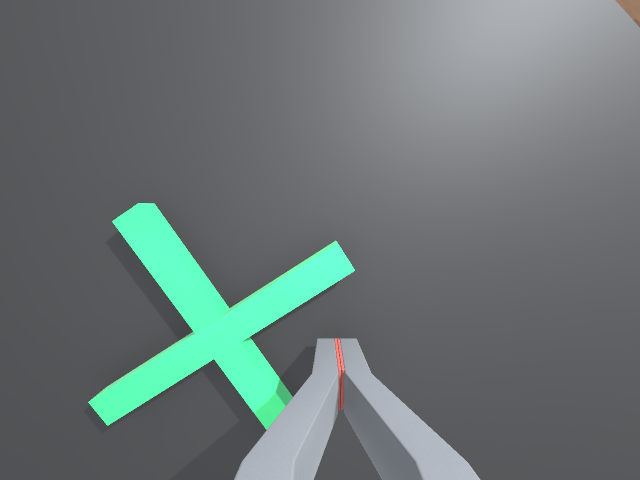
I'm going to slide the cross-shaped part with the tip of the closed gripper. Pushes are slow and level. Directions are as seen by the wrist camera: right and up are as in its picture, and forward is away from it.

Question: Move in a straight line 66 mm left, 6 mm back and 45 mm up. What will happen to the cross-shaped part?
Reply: It slides, and turns counterclockwise by about 35° (seen from above).

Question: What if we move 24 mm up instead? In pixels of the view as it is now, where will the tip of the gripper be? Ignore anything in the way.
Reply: [336, 310]

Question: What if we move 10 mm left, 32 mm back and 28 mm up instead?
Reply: [318, 321]
